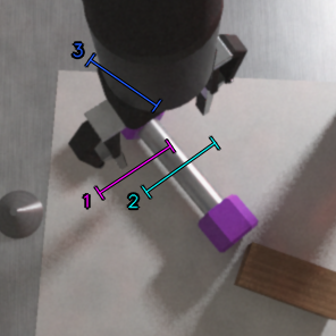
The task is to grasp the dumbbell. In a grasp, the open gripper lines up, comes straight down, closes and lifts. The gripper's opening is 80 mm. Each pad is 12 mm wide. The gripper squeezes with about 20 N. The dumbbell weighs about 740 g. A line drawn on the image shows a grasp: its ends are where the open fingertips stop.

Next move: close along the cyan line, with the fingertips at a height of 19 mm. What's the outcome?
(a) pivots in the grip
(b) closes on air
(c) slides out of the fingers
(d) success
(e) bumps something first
d
